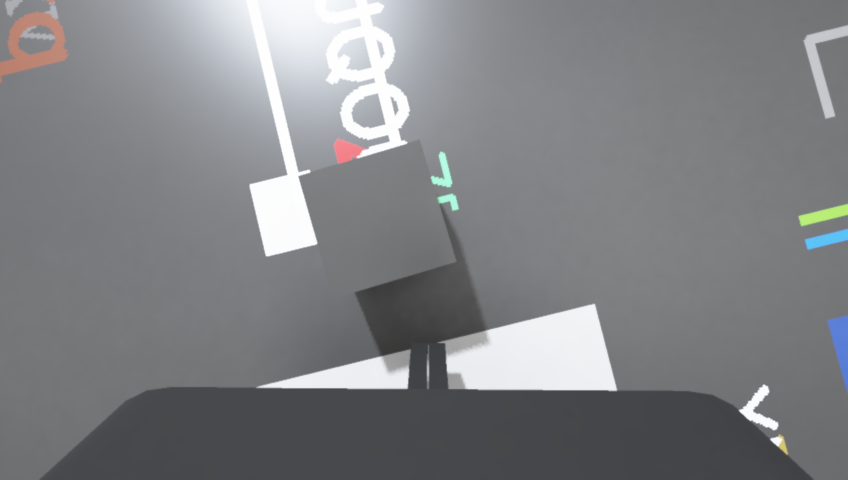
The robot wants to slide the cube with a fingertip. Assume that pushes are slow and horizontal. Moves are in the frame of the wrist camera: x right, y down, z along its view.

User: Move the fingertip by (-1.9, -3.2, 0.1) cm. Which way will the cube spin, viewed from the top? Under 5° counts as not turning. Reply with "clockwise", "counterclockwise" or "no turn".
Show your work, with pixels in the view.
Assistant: The push goes from (428, 374) to (357, 256).
In the view, it goes mostly up.
The center of mass is at (382, 223).
The push's line passes left of the center of mass.
Pushing up, left of the center of mass, turns it clockwise.
Answer: clockwise

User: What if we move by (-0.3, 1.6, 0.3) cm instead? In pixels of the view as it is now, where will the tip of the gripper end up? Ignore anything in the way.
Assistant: (416, 430)

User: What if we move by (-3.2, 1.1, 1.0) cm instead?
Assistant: (318, 403)

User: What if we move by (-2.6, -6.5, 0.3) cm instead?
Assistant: (333, 137)
